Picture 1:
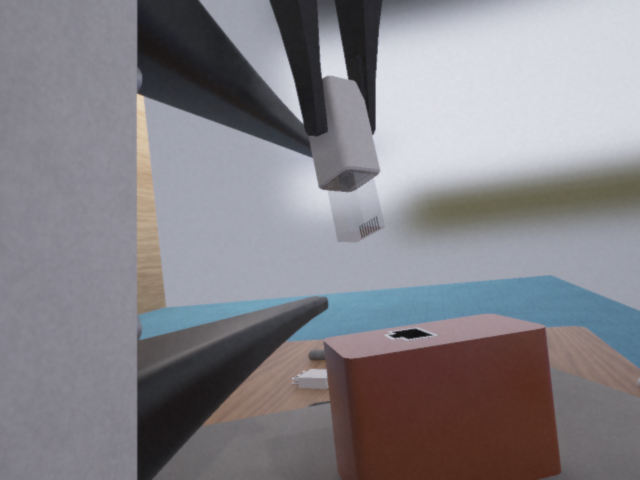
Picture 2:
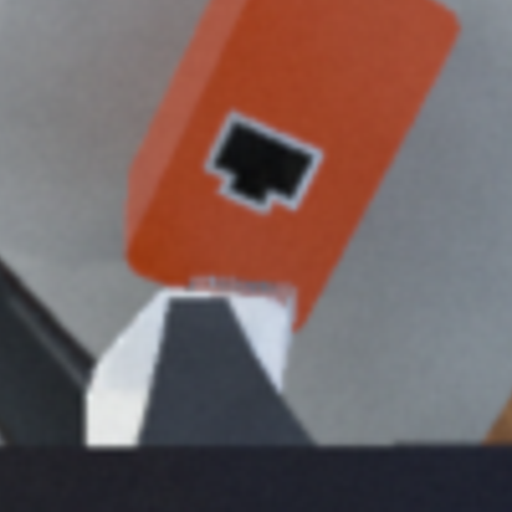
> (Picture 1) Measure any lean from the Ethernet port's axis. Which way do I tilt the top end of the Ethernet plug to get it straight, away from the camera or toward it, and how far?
Toward the camera, 15 degrees

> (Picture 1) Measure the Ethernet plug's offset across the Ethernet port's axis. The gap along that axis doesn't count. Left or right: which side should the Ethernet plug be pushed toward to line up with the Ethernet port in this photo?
right

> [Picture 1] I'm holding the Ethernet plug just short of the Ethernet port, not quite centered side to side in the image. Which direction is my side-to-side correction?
Rightward.

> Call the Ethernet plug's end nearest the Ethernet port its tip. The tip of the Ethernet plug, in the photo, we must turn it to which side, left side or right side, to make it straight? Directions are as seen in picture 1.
left

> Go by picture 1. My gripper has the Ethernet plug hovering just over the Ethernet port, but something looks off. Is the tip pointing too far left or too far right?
Too far right.

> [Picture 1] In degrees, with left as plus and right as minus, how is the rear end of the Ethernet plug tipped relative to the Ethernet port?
+6°

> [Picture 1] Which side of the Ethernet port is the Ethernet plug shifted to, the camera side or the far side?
The camera side, 3.3 mm.

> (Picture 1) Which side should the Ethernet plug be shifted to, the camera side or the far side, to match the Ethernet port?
The far side, 3.3 mm.

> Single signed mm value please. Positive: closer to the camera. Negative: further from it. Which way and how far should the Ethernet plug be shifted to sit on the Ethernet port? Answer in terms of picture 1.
-3.3
